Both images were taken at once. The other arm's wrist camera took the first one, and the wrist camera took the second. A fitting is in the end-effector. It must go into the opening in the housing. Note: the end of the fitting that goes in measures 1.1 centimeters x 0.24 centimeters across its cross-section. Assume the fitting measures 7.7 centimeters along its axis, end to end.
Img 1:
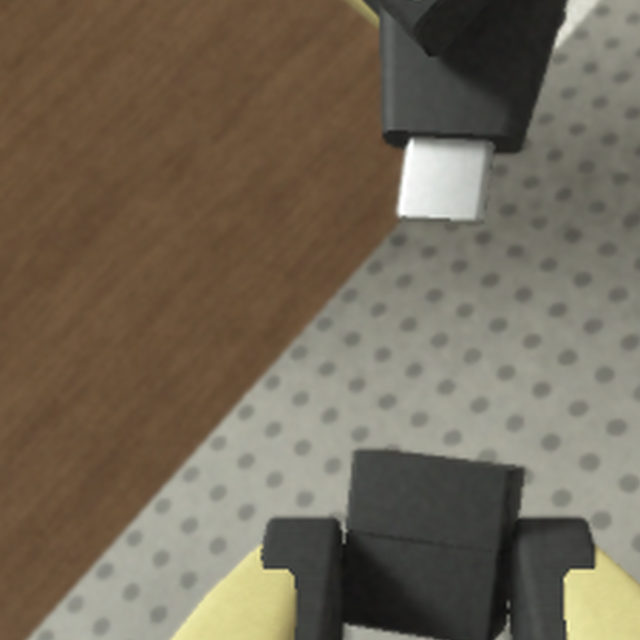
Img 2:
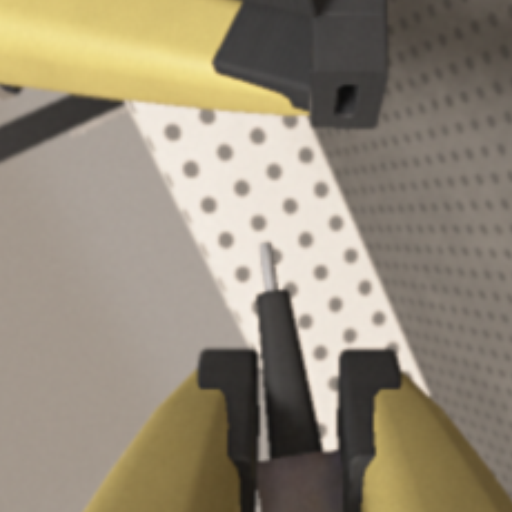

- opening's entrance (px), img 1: (441, 458)
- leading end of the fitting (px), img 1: (440, 221)
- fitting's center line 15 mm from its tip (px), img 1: (457, 101)
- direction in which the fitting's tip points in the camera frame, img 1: [-0.14, 0.99, -0.04]
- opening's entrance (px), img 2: (347, 102)
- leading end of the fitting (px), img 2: (265, 251)
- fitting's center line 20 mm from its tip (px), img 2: (281, 358)
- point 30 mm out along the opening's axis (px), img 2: (348, 255)
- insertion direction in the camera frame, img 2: [0.00, -0.98, 0.19]
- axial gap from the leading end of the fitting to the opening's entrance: 29.5 mm
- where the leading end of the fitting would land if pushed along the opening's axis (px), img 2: (266, 100)
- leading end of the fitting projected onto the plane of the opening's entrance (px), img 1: (413, 461)
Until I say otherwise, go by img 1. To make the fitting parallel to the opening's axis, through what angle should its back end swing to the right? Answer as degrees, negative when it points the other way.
-2
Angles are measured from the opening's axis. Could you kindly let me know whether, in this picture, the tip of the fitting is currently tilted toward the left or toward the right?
The tip is tilted toward the left.
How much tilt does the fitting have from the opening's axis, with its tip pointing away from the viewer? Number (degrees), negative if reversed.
-8
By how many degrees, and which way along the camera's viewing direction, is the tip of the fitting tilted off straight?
8° toward the camera
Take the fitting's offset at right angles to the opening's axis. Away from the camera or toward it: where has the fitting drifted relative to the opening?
Toward it
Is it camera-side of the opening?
Yes.
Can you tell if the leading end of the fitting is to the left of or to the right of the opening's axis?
left
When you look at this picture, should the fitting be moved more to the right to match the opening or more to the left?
right
